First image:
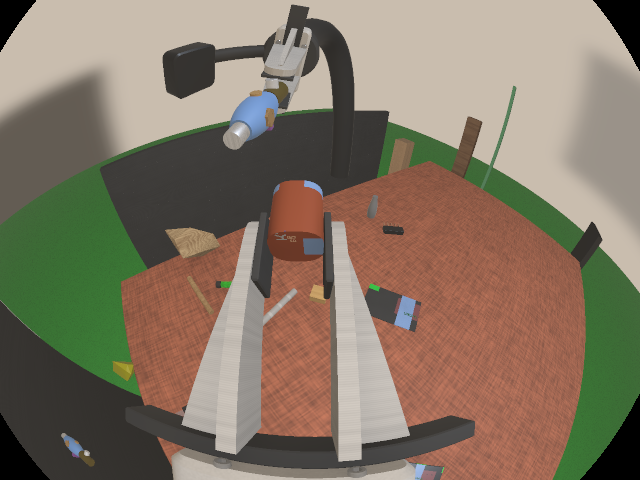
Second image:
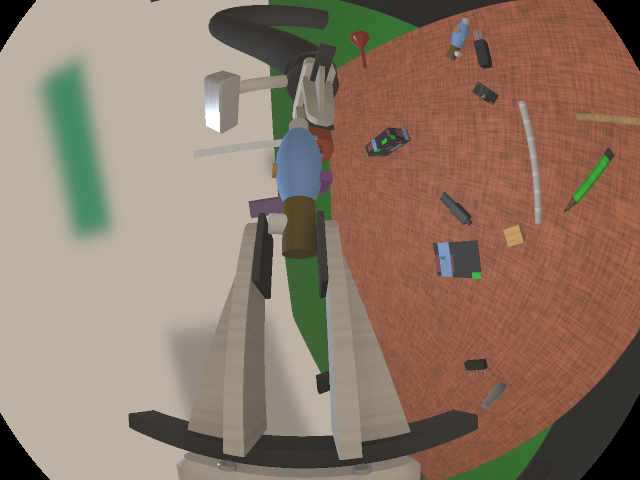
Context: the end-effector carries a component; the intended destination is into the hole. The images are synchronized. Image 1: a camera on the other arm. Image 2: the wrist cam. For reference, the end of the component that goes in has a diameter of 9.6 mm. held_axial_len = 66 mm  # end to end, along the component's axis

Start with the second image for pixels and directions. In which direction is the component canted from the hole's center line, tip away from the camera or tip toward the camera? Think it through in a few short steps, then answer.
If it were straight, the component would be seen about 30° from end-on
It's seen about 42° from end-on
Its back end leans 42 - 30 = 12° away from the camera, so its tip points toward the camera
Answer: Toward

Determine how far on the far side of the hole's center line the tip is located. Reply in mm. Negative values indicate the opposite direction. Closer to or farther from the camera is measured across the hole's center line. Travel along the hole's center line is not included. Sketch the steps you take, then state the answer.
The second image: tip at (298, 124), hole at (317, 151)
The first image: tip at (232, 141), hole at (299, 199)
Let g be the gap along the axis, d the offset away from the second image's camera, and s the offset to the right in the second image
s ≈ -10.1 mm
In the second image it looks -14.8 mm out along the axis: 0.61 g + 0.79 d + 0.04 s = -14.8
In the first image it looks 24.3 mm out along the axis: 0.76 g - 0.1 d - 0.64 s = 24.3
Solving: g = 19.1 mm, d = -33.0 mm
Answer: -33.0

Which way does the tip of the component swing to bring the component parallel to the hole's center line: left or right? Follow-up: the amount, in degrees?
0°
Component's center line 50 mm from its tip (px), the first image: (270, 98)
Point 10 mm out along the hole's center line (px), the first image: (300, 182)
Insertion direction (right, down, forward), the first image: [0.00, 0.84, -0.54]
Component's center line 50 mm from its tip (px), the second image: (299, 213)
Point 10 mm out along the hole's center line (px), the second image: (318, 161)
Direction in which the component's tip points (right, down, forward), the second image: [-0.04, -0.93, 0.36]
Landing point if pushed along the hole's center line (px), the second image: (299, 108)
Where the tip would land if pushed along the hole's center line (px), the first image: (219, 170)

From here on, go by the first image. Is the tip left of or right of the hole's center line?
Left
